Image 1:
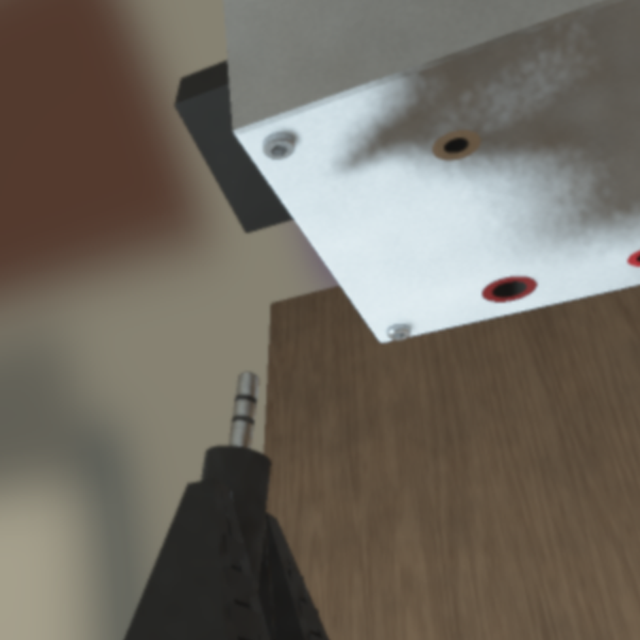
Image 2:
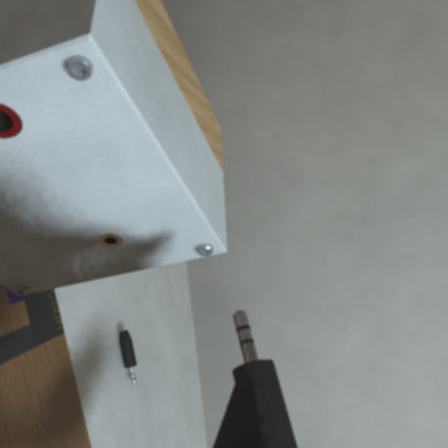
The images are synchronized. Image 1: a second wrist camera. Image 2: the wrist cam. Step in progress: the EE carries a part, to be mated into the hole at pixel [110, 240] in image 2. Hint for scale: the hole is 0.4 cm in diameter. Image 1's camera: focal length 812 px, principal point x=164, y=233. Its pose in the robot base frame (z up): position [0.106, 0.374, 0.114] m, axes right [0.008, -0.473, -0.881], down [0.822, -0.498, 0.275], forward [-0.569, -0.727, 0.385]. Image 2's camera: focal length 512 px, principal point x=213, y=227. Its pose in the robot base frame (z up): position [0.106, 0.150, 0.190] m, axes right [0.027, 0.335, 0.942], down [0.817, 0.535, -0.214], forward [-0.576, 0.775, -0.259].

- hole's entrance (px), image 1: x=456, y=145
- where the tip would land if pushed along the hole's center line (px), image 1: x=237, y=216
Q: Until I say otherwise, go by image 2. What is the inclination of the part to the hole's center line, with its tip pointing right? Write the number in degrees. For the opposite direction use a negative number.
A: -11
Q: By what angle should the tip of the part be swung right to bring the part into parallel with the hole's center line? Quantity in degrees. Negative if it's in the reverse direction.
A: 11
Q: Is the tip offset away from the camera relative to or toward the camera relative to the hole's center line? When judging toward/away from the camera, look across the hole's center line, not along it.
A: toward
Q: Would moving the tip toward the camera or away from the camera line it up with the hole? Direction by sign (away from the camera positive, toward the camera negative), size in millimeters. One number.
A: 16.9
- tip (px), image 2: x=238, y=312
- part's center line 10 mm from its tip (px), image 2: x=248, y=350
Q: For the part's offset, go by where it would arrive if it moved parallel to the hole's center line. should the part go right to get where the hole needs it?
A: no
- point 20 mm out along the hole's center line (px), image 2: x=104, y=299
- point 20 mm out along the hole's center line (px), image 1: x=484, y=247
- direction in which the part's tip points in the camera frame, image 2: [-0.21, -0.83, 0.52]
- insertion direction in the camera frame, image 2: [-0.03, -0.82, 0.58]
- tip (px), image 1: x=249, y=375
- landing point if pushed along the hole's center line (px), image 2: x=232, y=210
